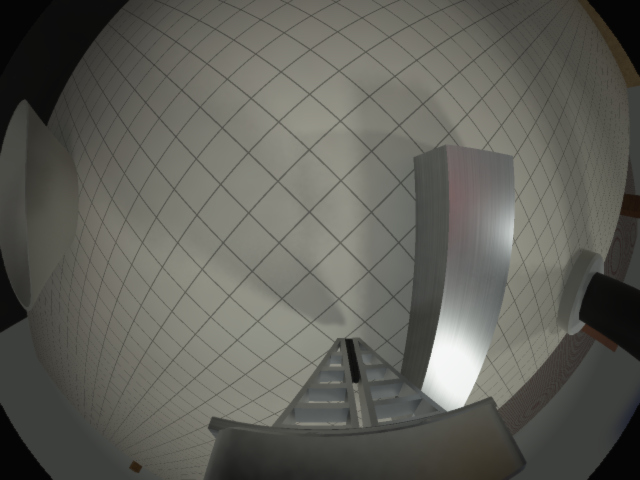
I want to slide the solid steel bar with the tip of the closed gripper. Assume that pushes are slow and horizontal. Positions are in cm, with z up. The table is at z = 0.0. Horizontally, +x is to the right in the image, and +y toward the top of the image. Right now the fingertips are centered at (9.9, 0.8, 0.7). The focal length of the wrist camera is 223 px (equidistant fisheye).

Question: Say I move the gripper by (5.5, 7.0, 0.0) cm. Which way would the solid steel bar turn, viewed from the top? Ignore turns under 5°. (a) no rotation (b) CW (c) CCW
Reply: b
